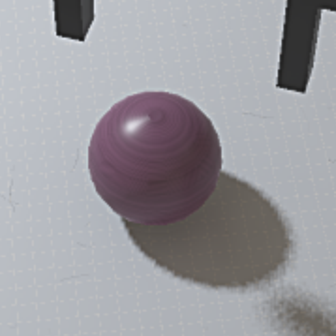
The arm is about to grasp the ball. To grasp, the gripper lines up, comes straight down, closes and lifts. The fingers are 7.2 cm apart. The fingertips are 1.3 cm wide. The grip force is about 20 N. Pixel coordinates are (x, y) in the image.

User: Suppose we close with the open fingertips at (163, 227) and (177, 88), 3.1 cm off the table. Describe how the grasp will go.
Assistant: It's held firmly, and lifts cleanly.
